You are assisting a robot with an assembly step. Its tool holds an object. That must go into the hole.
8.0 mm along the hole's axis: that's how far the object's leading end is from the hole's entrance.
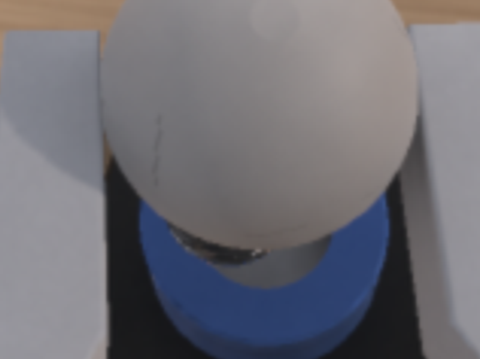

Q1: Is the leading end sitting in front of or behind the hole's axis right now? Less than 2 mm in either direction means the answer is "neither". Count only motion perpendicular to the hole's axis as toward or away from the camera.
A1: neither
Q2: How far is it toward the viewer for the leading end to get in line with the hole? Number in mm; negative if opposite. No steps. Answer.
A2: -0.9
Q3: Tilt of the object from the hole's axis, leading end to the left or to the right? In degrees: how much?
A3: left, 6°
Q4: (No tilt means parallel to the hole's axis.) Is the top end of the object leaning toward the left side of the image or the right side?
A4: Right side
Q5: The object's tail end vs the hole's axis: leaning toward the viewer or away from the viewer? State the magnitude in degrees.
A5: away, 3°
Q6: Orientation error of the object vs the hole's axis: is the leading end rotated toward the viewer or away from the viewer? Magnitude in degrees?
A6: toward, 3°
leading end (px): (226, 204)
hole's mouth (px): (262, 217)
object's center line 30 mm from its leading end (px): (262, 66)
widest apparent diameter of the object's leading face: 129 px
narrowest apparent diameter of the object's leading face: 121 px
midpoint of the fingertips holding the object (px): (248, 53)
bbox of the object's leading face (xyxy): [162, 144, 289, 267]
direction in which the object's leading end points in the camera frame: [-0.01, 0.49, 0.87]
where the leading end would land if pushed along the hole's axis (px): (228, 227)
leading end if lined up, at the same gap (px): (262, 193)
